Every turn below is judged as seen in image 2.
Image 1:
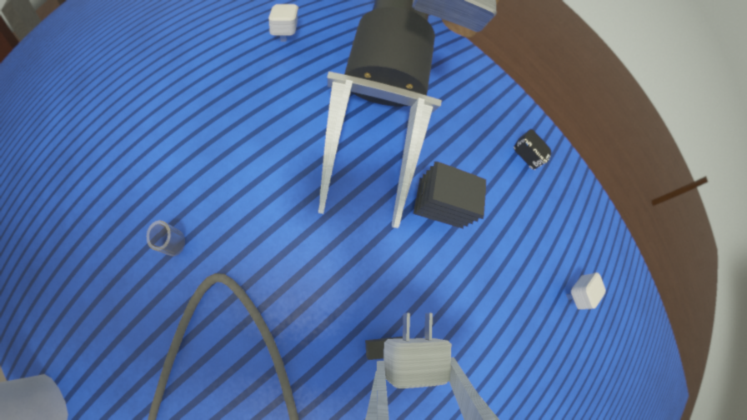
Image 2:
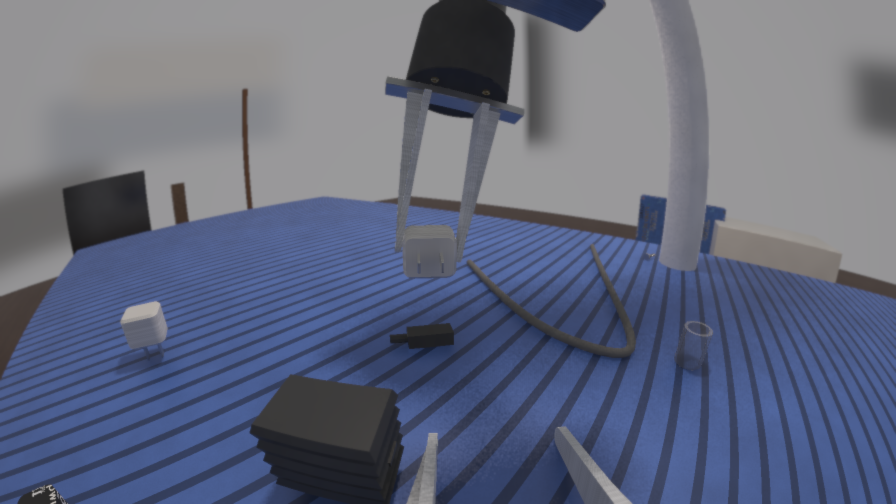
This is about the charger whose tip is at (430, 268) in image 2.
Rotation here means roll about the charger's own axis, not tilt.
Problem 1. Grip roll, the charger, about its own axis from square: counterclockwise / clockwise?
Counterclockwise
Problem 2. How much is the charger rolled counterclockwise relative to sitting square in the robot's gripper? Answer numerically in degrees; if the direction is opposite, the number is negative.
+12
